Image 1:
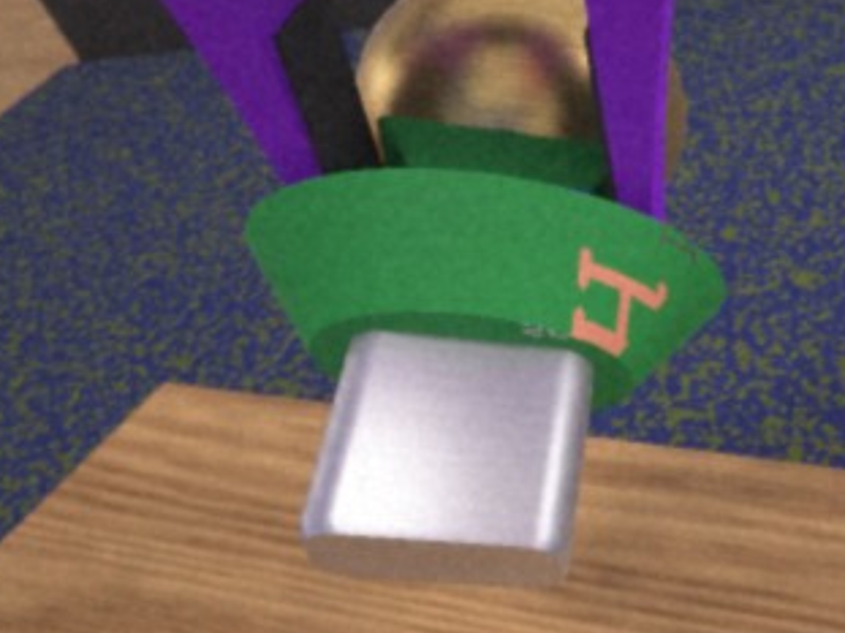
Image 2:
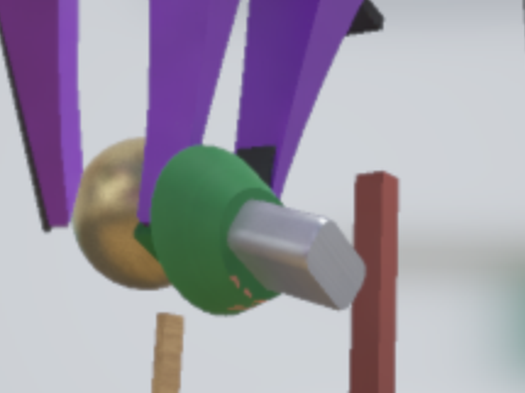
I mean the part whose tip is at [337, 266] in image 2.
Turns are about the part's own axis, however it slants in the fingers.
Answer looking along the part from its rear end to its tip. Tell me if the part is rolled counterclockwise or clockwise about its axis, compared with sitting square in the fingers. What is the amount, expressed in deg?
12° counterclockwise
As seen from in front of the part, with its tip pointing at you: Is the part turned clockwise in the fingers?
yes
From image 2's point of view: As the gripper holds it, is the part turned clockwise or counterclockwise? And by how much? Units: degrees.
12° clockwise
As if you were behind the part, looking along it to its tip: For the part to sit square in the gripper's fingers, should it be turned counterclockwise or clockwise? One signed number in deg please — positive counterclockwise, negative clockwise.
-12
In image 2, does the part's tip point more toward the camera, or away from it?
toward
